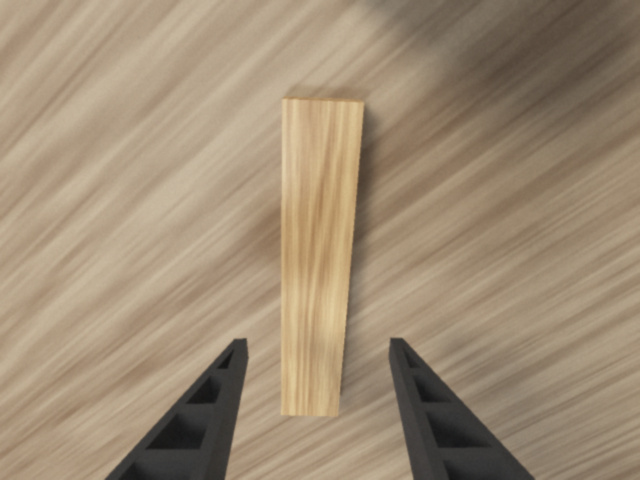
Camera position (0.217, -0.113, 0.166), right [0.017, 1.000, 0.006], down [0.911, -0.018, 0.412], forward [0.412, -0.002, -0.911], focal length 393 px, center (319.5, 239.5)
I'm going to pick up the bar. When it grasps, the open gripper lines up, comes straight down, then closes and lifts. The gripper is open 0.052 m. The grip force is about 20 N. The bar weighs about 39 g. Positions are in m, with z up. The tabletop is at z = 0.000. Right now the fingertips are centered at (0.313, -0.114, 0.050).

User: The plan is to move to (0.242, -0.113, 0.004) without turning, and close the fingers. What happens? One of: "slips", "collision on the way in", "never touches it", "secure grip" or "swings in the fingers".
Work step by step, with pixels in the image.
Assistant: Open fingertips: (252, 131) and (382, 130)
Their height above the table: 0.004 m
Way in: clear.
The fingers overlap it by 0.009 m from their tips.
Width at the pads: 0.030 m
Once gripped, the pads press on it head-on.
Weight: about 39 g
Center of mass: (315, 279), 0.067 m horizontally from the middle of where it's gripped
The pads can hold that.
Answer: secure grip

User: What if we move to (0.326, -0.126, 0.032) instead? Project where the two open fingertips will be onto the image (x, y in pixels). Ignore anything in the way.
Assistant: (229, 345) and (352, 345)
